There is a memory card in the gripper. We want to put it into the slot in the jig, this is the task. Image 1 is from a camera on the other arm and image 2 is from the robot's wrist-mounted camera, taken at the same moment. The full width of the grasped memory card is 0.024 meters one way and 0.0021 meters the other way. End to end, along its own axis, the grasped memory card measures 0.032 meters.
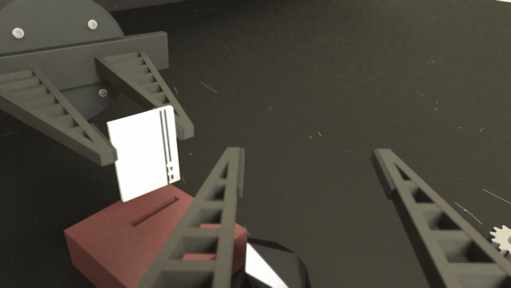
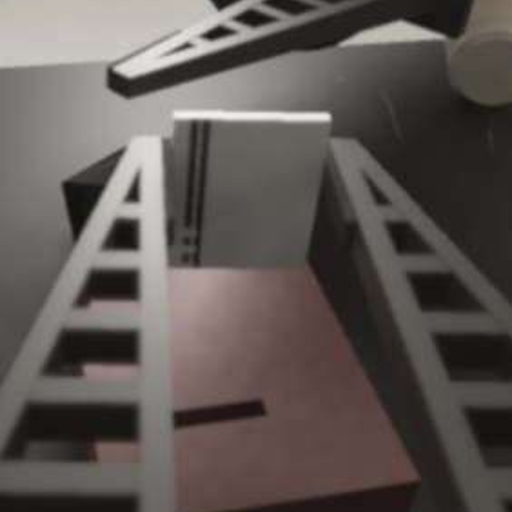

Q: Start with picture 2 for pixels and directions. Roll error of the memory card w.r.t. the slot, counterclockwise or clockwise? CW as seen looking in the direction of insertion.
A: clockwise
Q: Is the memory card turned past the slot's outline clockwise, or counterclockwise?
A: clockwise
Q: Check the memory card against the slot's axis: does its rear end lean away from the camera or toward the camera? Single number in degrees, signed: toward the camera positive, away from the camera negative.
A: +3
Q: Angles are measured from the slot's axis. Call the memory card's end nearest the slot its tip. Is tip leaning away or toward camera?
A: away
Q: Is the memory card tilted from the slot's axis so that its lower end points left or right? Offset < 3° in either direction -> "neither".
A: neither
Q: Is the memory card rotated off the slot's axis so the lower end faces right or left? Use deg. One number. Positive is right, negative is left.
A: 0
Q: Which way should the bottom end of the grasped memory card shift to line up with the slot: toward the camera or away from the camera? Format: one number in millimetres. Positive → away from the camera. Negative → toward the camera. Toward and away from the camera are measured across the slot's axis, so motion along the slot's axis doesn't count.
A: -14.7
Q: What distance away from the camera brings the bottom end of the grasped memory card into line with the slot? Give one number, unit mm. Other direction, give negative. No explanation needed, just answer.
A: -14.7
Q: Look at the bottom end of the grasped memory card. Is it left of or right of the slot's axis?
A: right
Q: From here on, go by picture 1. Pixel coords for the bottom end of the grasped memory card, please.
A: [151, 189]
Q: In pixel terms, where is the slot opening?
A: [155, 210]
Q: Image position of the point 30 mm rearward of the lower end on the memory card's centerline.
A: [141, 119]
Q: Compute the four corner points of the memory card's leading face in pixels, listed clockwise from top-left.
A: [121, 199], [177, 177], [180, 179], [123, 202]
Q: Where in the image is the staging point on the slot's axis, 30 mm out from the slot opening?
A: [148, 154]
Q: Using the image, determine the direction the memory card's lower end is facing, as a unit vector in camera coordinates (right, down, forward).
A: [0.00, 0.88, 0.47]
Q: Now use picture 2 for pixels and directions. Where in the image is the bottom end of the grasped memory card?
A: [234, 265]
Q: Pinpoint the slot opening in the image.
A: [195, 417]
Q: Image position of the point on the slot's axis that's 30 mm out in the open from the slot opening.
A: [205, 292]
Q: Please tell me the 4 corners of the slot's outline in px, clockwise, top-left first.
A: [121, 418], [261, 398], [268, 415], [125, 436]
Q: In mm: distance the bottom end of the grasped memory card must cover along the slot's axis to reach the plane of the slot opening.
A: 23.0 mm
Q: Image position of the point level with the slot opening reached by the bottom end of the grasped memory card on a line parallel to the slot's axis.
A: [225, 356]
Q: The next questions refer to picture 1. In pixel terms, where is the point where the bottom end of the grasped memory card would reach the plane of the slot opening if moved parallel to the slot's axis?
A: [157, 233]
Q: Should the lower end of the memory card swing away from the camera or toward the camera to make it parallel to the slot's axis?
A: away
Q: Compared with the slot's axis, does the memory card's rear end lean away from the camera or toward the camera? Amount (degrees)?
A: away, 3°
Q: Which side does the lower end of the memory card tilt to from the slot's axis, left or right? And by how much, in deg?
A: right, 1°
